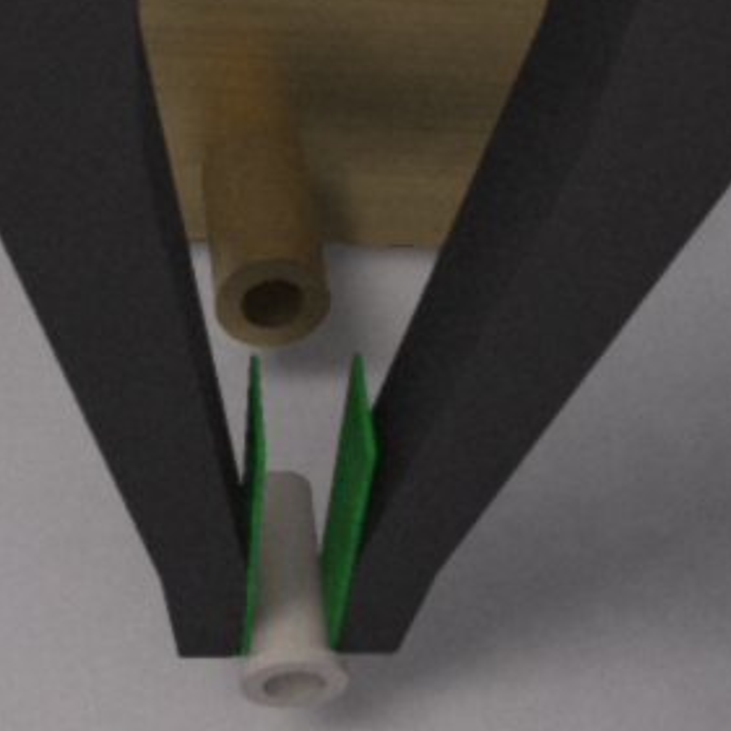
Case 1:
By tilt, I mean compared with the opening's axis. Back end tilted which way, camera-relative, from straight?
Away from the camera.
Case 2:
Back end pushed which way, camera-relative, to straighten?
Toward the camera.
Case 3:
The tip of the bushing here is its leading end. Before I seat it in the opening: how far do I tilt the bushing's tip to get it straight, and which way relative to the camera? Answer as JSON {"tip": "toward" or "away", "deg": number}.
{"tip": "away", "deg": 5}
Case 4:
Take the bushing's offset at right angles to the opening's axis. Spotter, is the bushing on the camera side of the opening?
Yes
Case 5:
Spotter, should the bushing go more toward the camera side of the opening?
No
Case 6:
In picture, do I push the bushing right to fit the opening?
Yes
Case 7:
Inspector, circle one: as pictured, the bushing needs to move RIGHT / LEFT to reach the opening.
Right
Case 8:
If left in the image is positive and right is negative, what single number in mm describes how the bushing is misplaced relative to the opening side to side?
+3 mm
